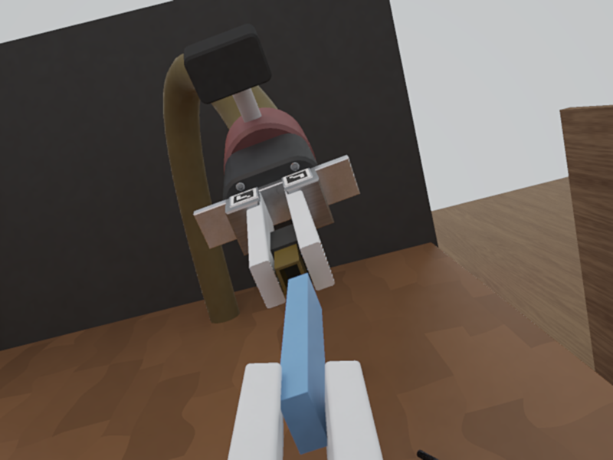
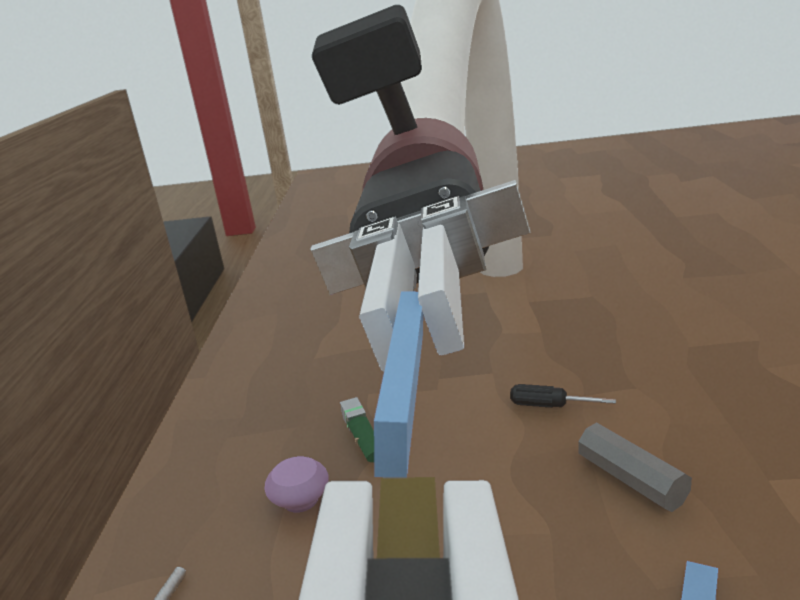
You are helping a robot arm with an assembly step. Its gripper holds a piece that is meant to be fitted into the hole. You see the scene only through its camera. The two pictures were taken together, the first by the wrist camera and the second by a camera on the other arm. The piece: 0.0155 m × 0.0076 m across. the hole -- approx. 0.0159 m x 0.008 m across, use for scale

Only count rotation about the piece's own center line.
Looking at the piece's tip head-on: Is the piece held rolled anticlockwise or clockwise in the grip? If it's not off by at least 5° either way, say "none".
Clockwise

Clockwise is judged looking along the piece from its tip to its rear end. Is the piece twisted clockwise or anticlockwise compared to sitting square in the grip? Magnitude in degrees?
19.6° clockwise

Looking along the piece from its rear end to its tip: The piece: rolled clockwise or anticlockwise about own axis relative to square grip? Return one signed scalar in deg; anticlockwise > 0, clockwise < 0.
19.6
